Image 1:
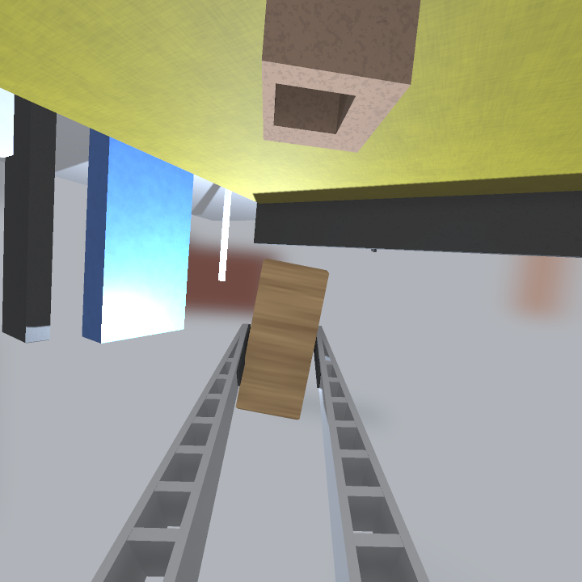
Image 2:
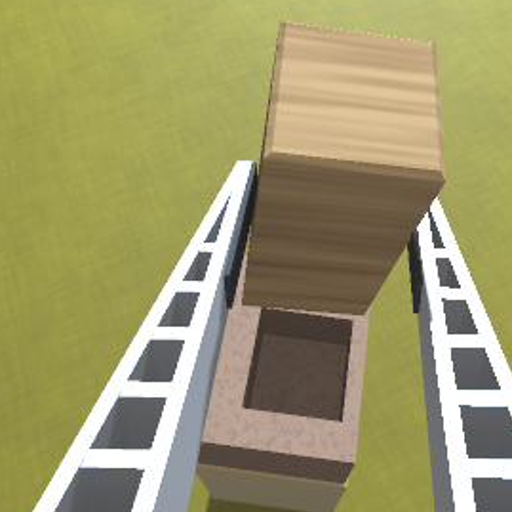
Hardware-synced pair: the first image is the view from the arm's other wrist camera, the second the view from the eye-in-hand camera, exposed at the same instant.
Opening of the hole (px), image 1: (310, 112)
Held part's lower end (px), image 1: (296, 265)
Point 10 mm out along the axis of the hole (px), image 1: (307, 135)
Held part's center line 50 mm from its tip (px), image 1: (276, 363)
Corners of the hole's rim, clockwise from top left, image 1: (275, 83), (356, 95), (336, 134), (273, 125)
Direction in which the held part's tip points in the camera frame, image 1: [0.19, -0.98, -0.06]
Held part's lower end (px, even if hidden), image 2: (306, 253)
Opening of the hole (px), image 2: (300, 362)
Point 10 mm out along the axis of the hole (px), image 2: (300, 353)
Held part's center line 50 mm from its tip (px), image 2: (339, 152)
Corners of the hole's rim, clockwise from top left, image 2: (261, 307), (353, 320), (342, 422), (241, 407)
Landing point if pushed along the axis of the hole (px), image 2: (301, 337)
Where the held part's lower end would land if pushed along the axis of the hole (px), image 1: (309, 121)

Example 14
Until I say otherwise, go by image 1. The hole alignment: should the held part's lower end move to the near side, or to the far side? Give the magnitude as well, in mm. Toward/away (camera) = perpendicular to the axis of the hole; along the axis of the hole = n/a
Near side, 7.7 mm

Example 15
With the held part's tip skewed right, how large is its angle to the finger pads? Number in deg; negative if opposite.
9

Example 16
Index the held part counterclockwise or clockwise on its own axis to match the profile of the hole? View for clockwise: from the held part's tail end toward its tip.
Clockwise

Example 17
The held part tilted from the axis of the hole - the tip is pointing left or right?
Right

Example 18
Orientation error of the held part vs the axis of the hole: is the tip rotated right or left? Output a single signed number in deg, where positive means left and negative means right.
-6
